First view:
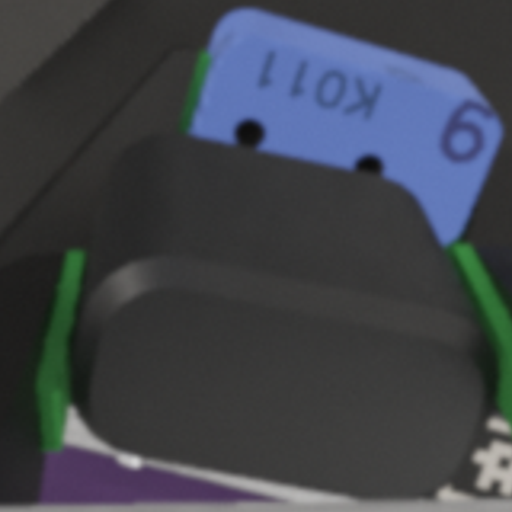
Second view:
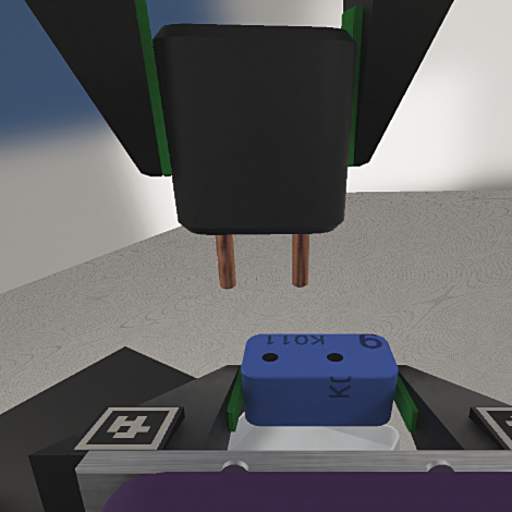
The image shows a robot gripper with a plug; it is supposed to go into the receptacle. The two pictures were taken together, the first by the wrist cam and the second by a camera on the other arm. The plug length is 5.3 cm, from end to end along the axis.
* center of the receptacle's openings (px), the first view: [309, 151]
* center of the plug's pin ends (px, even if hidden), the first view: [252, 181]
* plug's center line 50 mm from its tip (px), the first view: [284, 379]
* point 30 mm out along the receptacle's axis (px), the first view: [332, 230]
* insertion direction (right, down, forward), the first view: [0.00, -0.37, 0.93]
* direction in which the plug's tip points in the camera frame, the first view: [-0.01, -0.37, 0.93]
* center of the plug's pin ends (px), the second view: [264, 285]
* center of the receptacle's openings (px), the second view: [302, 357]
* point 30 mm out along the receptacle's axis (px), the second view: [303, 257]
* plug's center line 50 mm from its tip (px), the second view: [256, 52]
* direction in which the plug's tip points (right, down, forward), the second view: [-0.01, 0.85, 0.52]
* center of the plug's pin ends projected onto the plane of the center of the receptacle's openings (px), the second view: [267, 356]
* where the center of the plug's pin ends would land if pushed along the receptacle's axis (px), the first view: [245, 128]

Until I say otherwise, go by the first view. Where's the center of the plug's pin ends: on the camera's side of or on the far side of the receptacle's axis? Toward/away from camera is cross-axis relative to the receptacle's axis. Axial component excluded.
camera's side

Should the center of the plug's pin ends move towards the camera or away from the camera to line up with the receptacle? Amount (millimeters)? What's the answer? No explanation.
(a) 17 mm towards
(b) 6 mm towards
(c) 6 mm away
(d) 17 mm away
c

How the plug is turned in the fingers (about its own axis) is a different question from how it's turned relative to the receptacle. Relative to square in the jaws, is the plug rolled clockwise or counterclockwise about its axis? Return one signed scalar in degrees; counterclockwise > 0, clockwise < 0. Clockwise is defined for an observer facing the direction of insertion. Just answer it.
-14

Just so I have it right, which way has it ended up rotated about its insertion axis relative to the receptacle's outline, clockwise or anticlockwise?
Anticlockwise

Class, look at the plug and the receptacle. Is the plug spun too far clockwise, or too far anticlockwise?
anticlockwise

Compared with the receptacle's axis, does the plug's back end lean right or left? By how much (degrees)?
0°

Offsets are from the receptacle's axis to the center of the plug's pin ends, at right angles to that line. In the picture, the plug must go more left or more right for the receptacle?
More right
